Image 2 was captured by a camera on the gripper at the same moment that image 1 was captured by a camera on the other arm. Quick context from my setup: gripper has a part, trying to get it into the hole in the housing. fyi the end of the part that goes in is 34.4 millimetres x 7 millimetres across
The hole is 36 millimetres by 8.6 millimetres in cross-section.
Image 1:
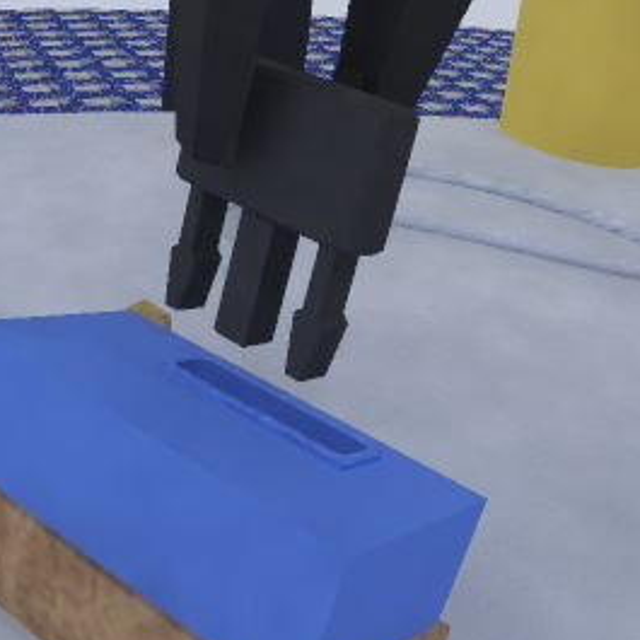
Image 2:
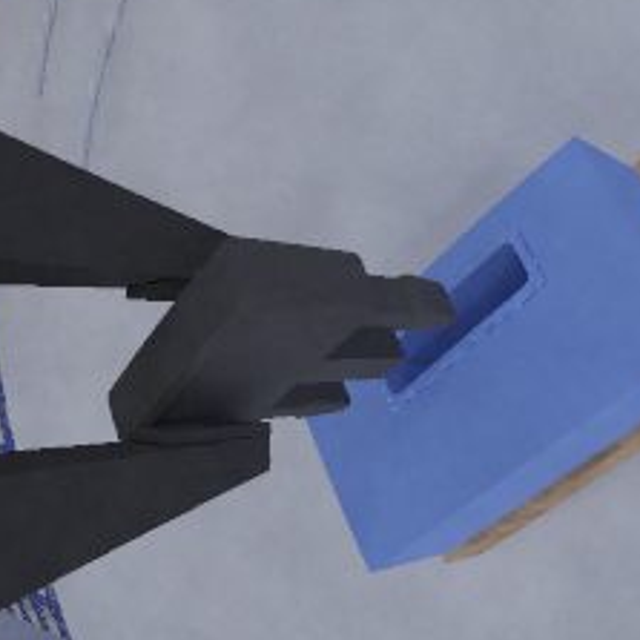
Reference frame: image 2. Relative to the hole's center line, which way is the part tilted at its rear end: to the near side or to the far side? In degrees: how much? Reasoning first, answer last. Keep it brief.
If it were straight, the part would be seen about 46° from end-on
It's seen about 42° from end-on
Its rear end leans 46 - 42 = 4° to the near side, so its leading end points to the far side
Final answer: 4° to the near side
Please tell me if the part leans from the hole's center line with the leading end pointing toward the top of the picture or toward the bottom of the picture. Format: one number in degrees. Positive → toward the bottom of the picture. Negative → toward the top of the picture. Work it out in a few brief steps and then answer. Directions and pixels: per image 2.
Leading end at (387, 350)
30 mm back along its center line: (245, 352)
If it were straight, that would be at (238, 340)
The difference has a component of 10.4 px toward the bottom of the picture
At about 7.35 px/mm, that's 10.4 / 7.35 = 1.4 mm
Its rear end leans asin(1.4 / 30) = 3° that way, so its leading end points toward the top of the picture
Final answer: -3
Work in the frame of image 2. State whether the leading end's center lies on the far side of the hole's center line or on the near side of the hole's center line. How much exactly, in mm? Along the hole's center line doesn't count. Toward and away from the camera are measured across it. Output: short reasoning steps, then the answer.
Image 2: leading end at (387, 350), hole at (447, 322)
Image 1: leading end at (242, 338), hole at (268, 403)
Let g be the gap along the axis, d the offset away from image 2's camera, and s the offset downward in image 2
s ≈ 5.5 mm
In image 2 it looks 9.6 mm out along the axis: 0.66 g + 0.75 d - 0.02 s = 9.6
In image 1 it looks 9.0 mm out along the axis: 0.94 g + 0.31 d - 0.11 s = 9.0
Solving: g = 8.4 mm, d = 5.6 mm
Final answer: 5.6 mm to the far side
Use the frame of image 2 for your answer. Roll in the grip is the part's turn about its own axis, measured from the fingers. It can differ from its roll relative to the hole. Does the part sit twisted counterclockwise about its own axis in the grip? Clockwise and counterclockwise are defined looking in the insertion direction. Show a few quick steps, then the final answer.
Across its leading end, its midline runs from (379, 332) to (395, 368)
Square in the fingers, that would run from (386, 329) to (387, 371)
So it's rolled about 29° counterclockwise
Final answer: yes
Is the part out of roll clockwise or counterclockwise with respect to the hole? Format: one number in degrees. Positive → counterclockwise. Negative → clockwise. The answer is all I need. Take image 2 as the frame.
-3
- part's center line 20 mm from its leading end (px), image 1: (271, 221)
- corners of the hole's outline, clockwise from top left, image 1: (171, 362), (204, 358), (372, 448), (342, 456)
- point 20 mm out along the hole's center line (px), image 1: (302, 286)
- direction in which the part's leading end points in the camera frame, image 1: [-0.21, 0.89, 0.41]
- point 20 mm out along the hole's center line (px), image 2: (361, 312)
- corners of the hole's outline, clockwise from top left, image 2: (376, 359), (509, 238), (531, 280), (393, 399)
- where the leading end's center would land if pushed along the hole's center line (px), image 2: (420, 352)
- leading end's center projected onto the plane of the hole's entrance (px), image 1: (229, 384)
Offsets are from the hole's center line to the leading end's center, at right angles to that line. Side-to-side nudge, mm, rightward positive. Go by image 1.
7.0 mm
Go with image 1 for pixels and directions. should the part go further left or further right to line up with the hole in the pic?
further right
